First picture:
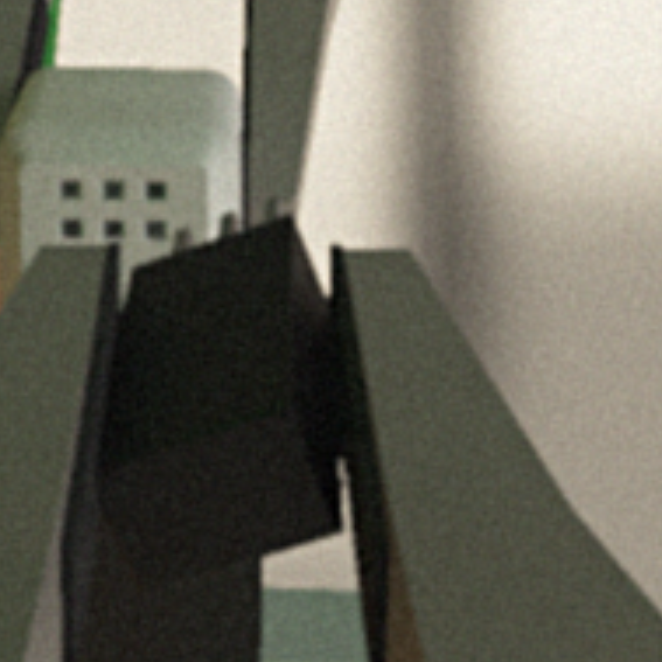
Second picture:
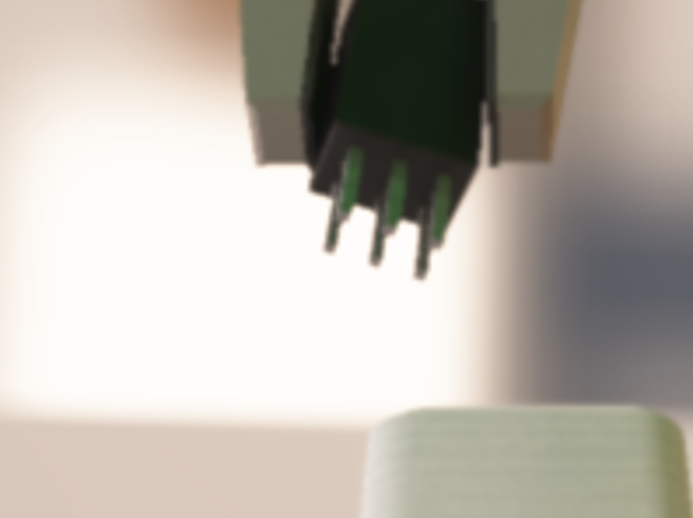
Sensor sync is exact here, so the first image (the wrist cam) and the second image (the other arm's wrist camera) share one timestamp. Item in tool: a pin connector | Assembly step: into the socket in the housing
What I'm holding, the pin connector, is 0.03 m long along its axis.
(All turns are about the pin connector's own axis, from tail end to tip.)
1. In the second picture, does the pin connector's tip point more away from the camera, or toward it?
toward
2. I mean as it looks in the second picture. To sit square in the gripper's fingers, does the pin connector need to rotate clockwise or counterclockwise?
counterclockwise
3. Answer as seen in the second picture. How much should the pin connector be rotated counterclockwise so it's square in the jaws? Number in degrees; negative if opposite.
22
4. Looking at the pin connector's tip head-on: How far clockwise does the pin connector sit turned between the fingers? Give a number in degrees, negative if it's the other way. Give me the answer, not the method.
22
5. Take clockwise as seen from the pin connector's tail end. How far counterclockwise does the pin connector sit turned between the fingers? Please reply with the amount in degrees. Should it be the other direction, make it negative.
22
